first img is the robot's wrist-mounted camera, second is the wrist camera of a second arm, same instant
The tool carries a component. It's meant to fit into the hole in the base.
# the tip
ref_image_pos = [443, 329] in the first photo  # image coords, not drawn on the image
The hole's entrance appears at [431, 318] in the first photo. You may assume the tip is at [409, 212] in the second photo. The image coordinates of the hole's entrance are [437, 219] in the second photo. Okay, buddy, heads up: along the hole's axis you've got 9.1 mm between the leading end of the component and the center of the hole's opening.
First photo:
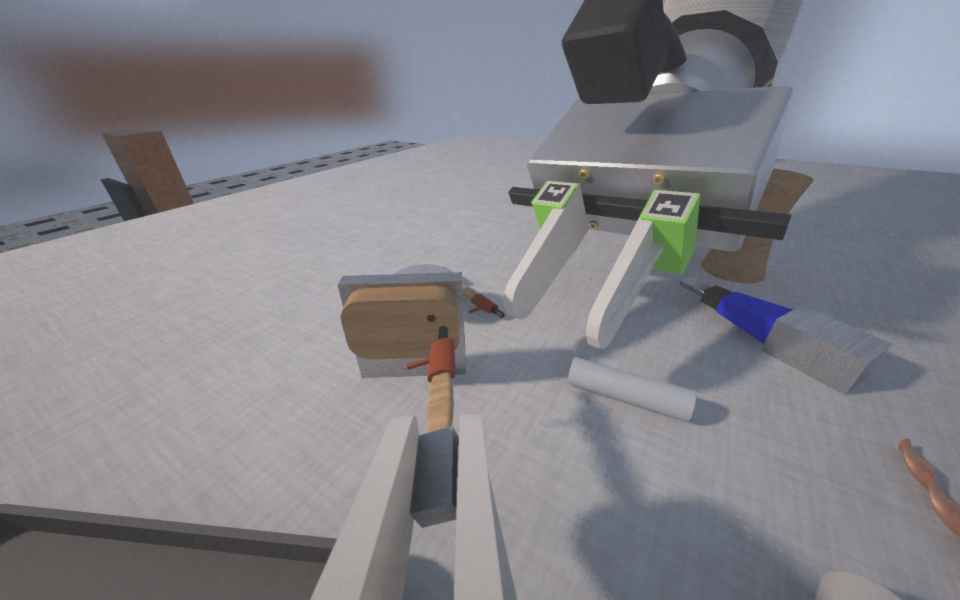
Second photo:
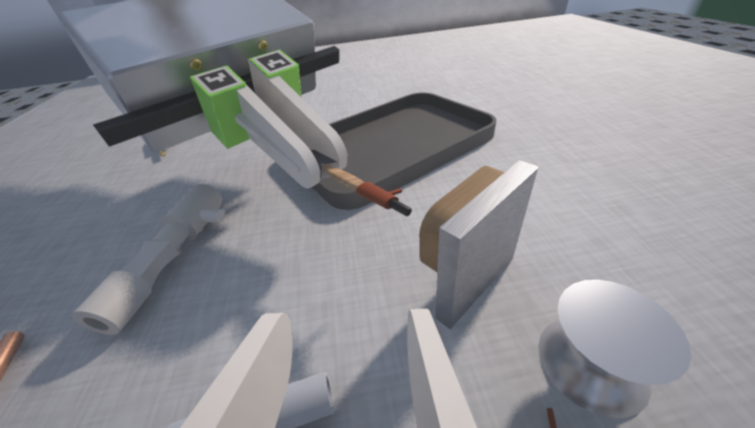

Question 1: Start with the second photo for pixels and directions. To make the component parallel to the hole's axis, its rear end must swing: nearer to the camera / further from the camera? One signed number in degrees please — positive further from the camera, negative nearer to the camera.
+1
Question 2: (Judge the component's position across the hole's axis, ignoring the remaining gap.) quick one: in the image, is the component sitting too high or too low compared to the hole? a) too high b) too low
b
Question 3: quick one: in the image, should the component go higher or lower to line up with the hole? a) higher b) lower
a
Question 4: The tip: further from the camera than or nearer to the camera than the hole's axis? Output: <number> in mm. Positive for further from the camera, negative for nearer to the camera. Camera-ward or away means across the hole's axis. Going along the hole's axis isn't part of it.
-4
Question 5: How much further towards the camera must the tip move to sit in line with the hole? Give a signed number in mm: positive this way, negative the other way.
-4
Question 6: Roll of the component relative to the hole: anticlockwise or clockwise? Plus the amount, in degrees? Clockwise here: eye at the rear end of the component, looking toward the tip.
Unclear from this view: probably between 4° clockwise and 24° anticlockwise. I'd look again from closer, or from another side.
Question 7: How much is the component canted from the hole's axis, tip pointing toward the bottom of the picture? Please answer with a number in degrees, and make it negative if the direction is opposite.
-1
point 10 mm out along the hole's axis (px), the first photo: [429, 334]
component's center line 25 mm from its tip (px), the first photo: [441, 379]
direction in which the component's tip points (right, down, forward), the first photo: [-0.06, -0.54, 0.84]
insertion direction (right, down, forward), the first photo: [-0.04, -0.54, 0.84]
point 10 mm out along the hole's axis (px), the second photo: [416, 207]
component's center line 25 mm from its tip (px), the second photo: [362, 187]
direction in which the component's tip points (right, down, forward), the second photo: [0.72, 0.41, -0.56]
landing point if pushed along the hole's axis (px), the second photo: [428, 223]
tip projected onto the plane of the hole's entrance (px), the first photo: [444, 314]
